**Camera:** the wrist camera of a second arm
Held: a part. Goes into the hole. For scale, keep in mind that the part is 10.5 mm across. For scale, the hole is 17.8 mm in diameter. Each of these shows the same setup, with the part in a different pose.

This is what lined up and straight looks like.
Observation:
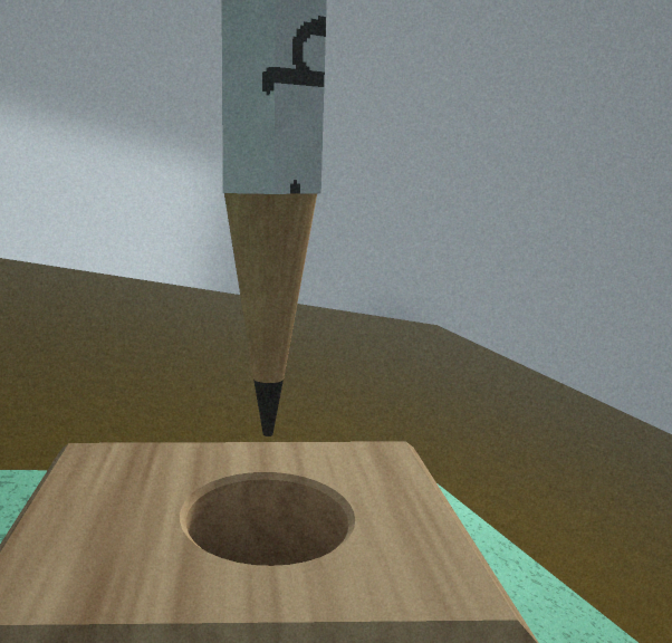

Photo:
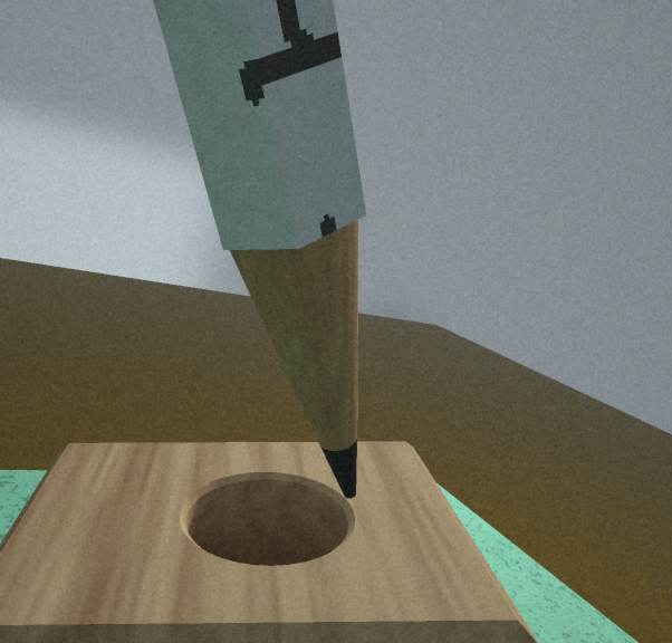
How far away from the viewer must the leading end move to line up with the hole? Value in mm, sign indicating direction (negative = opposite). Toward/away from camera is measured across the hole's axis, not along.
13
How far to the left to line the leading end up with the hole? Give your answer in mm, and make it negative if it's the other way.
8
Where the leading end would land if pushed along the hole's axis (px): (345, 593)
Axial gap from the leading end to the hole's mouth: 10 mm
